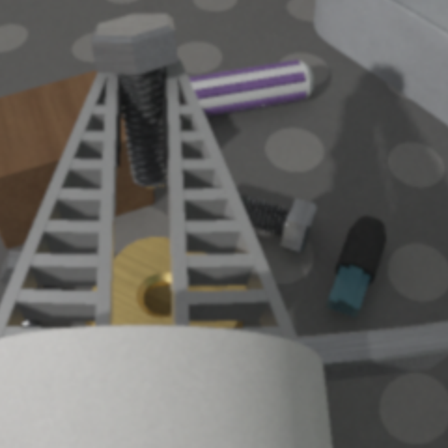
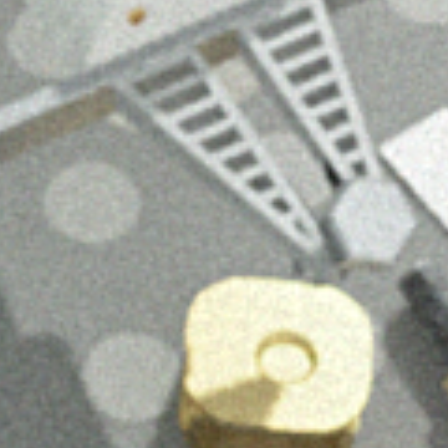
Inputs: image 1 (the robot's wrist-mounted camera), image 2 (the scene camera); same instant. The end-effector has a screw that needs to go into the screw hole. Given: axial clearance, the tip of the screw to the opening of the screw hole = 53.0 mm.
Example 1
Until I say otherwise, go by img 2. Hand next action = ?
Tilt the screw's upper end 15° left and 14° farther from the camera, pivoting on its tip. Move the screw 2.2 mm left and 5.1 mm farther from the camera. Then push it straight in.
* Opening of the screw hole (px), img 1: x=162, y=294
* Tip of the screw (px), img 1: x=155, y=176
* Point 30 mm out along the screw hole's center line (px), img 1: x=156, y=243
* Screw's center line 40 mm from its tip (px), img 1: x=132, y=25
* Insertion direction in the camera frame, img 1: [0.08, 0.74, 0.67]
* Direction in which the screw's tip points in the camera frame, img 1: [0.14, 0.92, 0.37]
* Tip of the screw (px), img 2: x=314, y=265
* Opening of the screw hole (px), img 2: x=286, y=356
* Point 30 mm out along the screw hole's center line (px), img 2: x=298, y=295
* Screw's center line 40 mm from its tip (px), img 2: x=374, y=218
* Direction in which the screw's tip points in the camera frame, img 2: [-0.24, 0.22, 0.94]
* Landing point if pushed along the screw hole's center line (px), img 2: x=291, y=375
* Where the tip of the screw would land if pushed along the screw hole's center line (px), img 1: x=166, y=280
